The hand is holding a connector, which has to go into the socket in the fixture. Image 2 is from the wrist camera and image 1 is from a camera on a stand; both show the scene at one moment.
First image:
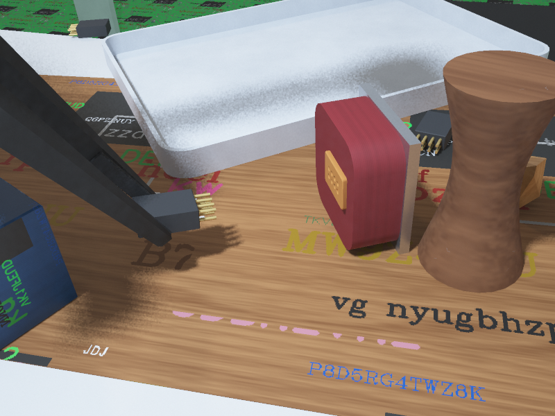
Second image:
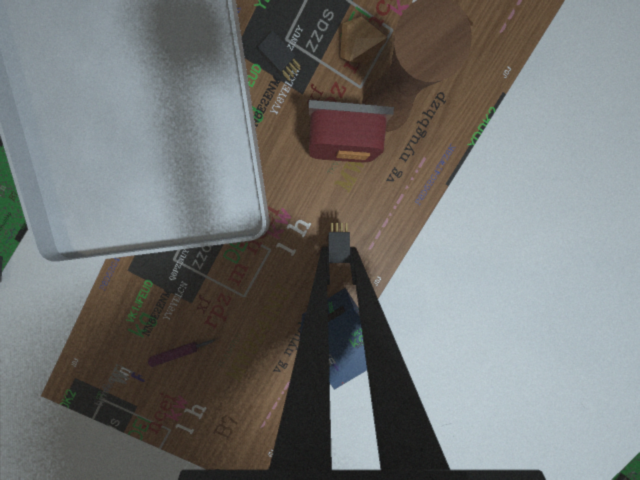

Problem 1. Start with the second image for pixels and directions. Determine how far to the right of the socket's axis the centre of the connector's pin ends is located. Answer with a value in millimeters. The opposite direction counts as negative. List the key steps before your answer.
Tip at (339, 223), socket at (352, 156)
Gap along the axis ≈ 45.4 mm
Pushed straight in, it lands at (344, 158)
Its miss has a component of 8.3 px to the left
Scale that way ≈ 1.46 px/mm
Offset = 8.3 / 1.46 = 5.7 mm
So: -5.7
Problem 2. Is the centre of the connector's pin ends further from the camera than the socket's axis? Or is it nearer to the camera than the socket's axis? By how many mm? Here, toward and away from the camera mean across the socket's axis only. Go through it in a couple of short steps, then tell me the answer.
The second image: tip at (339, 223), socket at (352, 156)
The first image: tip at (213, 205), socket at (333, 180)
Let g be the gap along the axis, d the offset away from the second image's camera, and s the offset to the right in the second image
s ≈ -5.7 mm
In the second image it looks 45.3 mm out along the axis: 0.98 g + 0.21 d = 45.3
In the first image it looks 1.3 mm across the axis (down is positive): 0.87 d + 0.49 s = 1.3
Solving: g = 45.2 mm, d = 4.7 mm
So: 4.7 mm further
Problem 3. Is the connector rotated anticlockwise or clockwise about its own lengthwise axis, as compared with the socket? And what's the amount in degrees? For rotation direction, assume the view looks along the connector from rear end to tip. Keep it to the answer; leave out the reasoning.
2° anticlockwise
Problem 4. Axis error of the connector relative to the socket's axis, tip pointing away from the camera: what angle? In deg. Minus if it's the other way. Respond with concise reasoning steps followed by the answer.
If it were straight, the connector would be seen about 93° from end-on
It's seen about 88° from end-on
Its rear end leans 93 - 88 = 5° nearer to the camera, so its tip points further from the camera
So: 5
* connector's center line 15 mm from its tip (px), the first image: (172, 211)
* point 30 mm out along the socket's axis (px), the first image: (254, 194)
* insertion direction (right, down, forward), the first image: [0.97, -0.18, 0.16]
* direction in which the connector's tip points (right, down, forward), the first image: [0.95, -0.15, 0.26]
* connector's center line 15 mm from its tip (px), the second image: (339, 243)
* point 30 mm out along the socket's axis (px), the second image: (348, 201)
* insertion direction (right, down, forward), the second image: [0.07, -0.99, -0.14]
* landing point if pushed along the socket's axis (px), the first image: (329, 184)
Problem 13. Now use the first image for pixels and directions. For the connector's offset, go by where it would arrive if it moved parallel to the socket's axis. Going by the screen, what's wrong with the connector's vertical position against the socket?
It's low
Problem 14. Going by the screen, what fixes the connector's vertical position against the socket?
Bring it higher
